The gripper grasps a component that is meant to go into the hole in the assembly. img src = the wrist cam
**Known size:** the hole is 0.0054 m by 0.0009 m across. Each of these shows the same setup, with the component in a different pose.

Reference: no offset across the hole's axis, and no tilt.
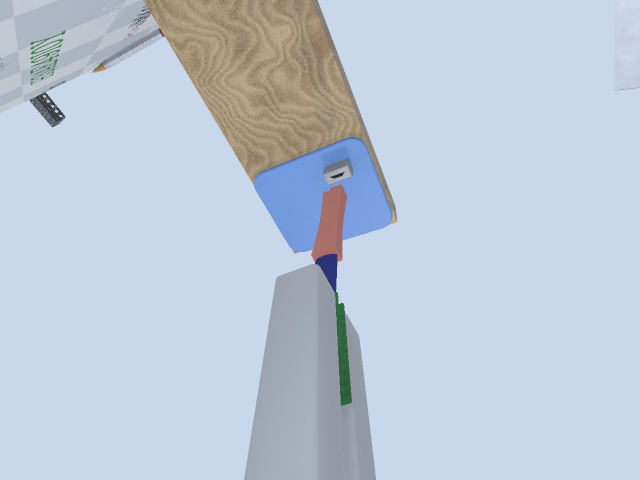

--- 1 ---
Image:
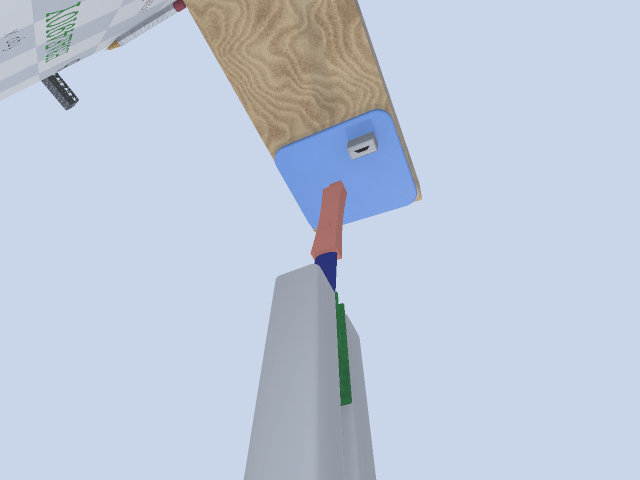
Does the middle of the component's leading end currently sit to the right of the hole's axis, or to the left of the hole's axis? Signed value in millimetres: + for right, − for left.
-7

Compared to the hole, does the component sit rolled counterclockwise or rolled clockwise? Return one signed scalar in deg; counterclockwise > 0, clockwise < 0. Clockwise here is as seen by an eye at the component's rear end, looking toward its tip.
-1

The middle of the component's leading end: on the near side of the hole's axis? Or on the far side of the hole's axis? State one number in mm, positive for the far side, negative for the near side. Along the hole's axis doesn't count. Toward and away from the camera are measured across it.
8

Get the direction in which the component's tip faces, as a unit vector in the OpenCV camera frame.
[0.10, -0.60, 0.79]

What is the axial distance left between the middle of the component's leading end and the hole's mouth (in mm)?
11 mm

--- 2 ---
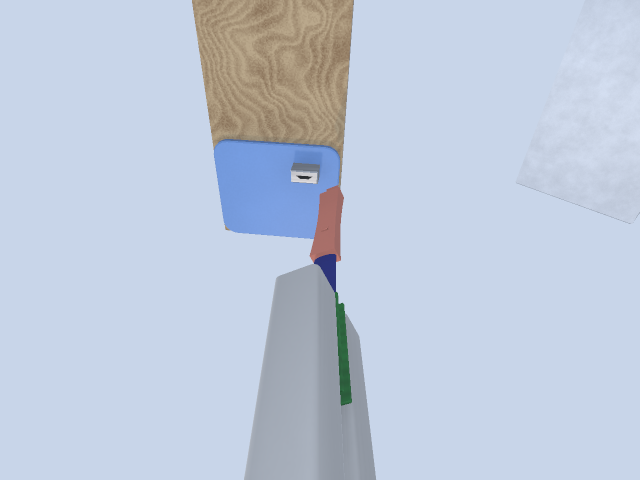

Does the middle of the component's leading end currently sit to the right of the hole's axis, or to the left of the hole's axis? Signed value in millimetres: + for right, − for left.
11

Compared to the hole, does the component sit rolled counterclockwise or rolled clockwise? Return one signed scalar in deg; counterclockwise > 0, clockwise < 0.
26

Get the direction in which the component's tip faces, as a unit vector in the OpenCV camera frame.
[0.08, -0.58, 0.81]

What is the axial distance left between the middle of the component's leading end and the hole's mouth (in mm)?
6 mm

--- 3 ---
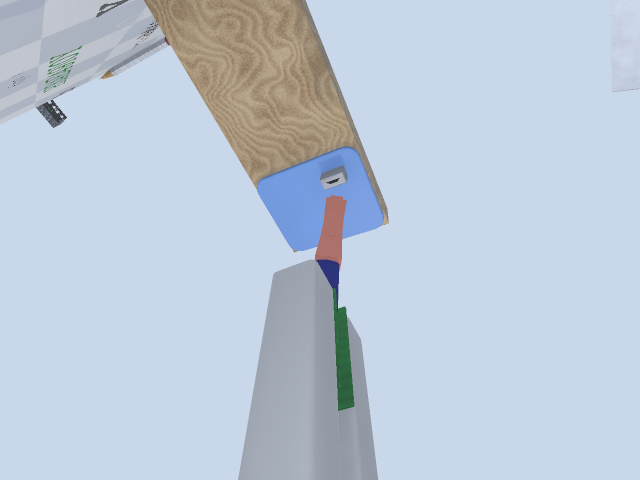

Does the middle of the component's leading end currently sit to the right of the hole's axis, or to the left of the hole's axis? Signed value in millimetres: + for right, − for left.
2

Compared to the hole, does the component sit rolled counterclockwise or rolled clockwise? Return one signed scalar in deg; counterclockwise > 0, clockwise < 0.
-31

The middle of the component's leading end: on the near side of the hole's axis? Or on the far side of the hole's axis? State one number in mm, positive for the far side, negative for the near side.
-4

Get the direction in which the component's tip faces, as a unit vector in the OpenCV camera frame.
[0.10, -0.53, 0.84]

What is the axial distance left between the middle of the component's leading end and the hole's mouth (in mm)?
20 mm

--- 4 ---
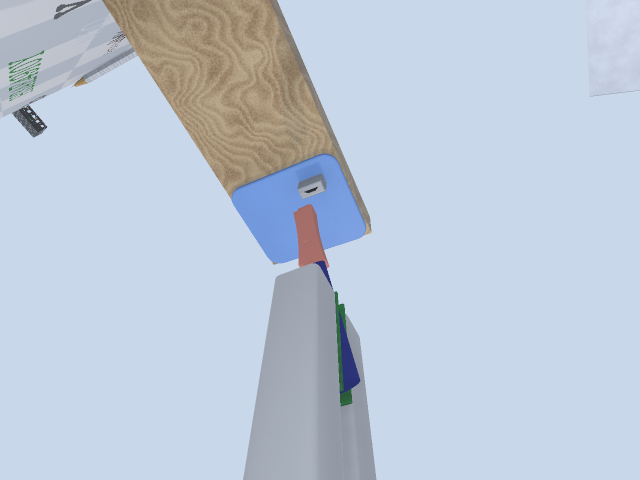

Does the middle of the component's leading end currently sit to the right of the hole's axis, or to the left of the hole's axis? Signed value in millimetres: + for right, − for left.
-2

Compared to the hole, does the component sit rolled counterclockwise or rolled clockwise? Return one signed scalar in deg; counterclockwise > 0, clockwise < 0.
0

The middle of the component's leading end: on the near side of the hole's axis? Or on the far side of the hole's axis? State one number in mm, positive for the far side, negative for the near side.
1

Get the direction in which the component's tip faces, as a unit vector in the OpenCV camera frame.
[-0.11, -0.47, 0.88]

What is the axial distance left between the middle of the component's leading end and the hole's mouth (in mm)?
11 mm

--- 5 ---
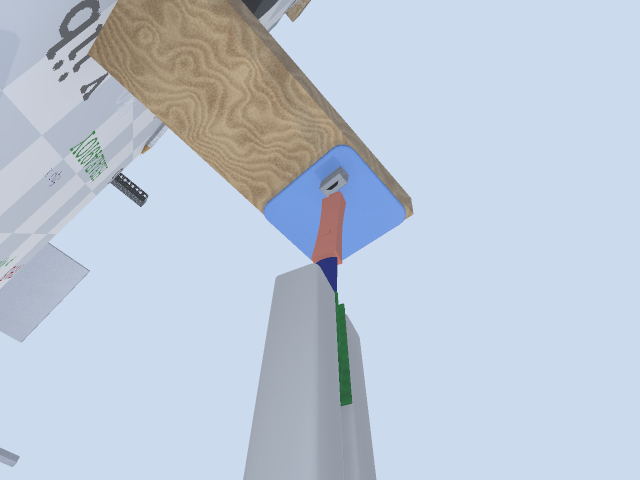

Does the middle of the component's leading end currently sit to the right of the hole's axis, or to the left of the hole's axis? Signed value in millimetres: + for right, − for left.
1

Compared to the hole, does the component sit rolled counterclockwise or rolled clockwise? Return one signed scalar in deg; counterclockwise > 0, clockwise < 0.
-19

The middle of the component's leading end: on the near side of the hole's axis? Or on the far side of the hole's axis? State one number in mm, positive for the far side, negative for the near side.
-1

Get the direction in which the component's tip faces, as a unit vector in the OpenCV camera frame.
[0.09, -0.55, 0.83]

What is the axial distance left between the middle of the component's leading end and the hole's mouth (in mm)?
6 mm

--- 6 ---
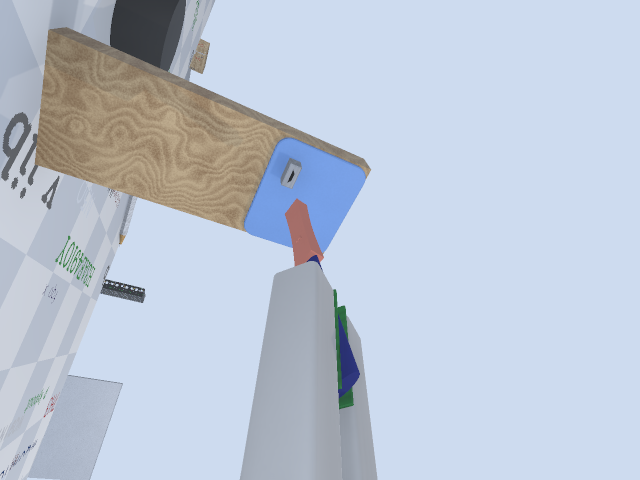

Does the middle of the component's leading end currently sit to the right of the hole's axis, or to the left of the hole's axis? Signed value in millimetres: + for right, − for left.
-1

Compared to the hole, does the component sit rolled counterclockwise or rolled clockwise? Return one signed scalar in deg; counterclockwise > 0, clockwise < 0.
-13

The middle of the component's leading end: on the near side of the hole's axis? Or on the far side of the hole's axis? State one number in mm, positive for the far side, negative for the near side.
1

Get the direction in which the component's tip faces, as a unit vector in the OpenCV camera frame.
[-0.16, -0.49, 0.86]

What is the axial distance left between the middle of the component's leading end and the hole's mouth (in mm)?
20 mm

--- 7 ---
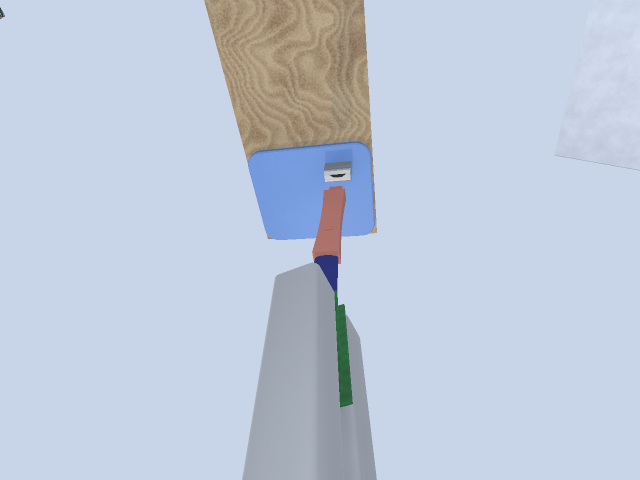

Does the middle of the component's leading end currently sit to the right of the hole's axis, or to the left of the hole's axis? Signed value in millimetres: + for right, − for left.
0

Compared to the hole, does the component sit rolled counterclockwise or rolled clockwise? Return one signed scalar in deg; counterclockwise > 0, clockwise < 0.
0

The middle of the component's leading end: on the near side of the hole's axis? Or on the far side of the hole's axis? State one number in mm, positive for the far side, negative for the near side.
0

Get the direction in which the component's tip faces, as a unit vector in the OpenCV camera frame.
[0.10, -0.58, 0.81]

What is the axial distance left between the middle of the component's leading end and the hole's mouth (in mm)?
9 mm
